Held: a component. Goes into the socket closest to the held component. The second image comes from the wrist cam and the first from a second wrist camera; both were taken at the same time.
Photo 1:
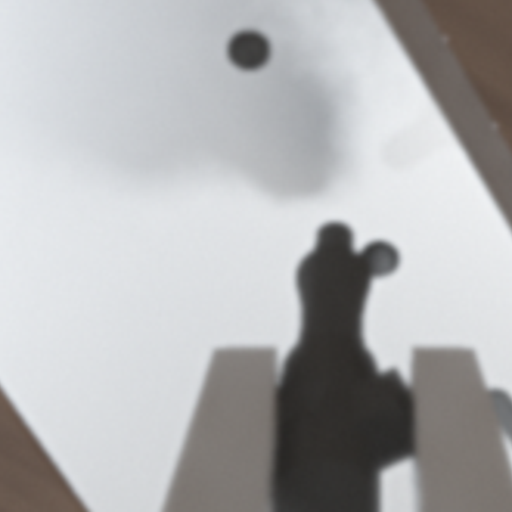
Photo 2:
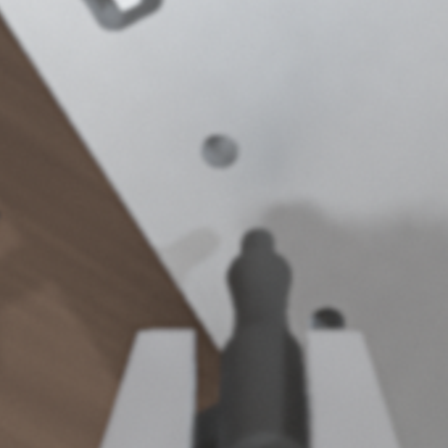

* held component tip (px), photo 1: (335, 237)
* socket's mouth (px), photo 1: (379, 258)
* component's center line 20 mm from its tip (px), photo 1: (329, 379)
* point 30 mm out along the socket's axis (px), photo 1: (387, 479)
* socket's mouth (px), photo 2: (219, 151)
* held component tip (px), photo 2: (257, 242)
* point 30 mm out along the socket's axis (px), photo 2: (212, 318)
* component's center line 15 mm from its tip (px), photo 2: (261, 330)
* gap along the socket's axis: 7.1 mm
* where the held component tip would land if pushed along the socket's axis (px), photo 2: (257, 206)
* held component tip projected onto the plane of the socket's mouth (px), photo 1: (335, 195)
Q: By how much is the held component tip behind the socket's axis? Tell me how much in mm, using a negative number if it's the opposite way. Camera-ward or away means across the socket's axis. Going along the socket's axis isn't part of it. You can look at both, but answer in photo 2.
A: 6.6
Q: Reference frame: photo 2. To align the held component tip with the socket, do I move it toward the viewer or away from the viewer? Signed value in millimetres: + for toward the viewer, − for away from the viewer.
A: 6.6
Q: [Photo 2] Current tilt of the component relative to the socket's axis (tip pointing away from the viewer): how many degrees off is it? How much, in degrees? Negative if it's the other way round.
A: 0
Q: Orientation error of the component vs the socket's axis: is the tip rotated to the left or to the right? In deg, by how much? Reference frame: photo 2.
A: 1° left
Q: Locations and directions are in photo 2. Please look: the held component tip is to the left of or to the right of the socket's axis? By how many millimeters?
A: 4.2 mm right
